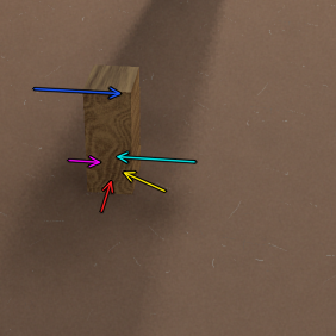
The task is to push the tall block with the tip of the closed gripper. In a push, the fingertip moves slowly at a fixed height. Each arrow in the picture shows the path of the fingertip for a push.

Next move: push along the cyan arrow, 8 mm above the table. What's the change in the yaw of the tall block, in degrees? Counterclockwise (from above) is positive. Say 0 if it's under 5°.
45
